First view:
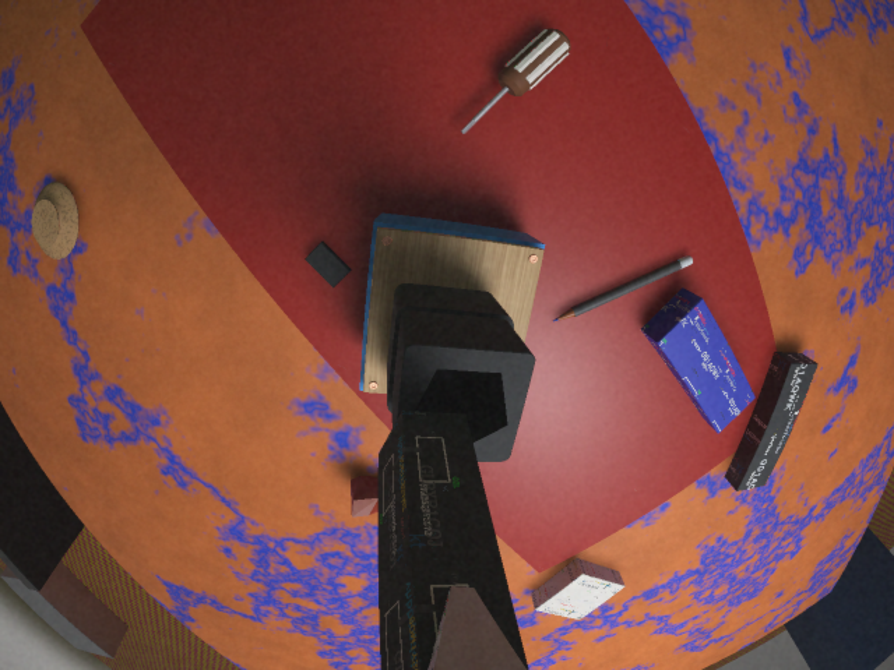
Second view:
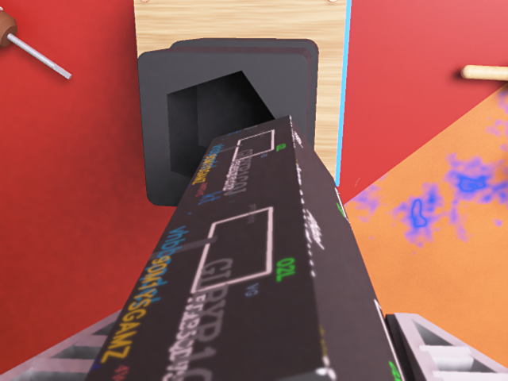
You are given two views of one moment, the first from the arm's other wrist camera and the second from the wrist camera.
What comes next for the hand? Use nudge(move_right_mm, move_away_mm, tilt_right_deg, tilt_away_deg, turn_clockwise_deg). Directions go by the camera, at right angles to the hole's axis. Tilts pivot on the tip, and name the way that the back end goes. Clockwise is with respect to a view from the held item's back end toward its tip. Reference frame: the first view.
nudge(15.5, -10.1, 2, -5, 0)
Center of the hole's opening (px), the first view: (462, 409)
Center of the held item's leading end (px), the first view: (428, 444)
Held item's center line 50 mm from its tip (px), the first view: (442, 555)
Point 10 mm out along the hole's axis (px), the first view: (467, 424)
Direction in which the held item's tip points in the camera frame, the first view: [-0.11, -0.46, 0.88]
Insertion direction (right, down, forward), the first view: [-0.13, -0.38, 0.92]
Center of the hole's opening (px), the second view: (221, 135)
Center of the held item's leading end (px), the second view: (267, 176)
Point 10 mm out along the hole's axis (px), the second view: (214, 143)
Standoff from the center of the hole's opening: 3 mm
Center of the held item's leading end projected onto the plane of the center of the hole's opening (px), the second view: (268, 173)
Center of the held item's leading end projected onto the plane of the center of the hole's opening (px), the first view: (427, 439)
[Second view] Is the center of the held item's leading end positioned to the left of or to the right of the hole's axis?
Right
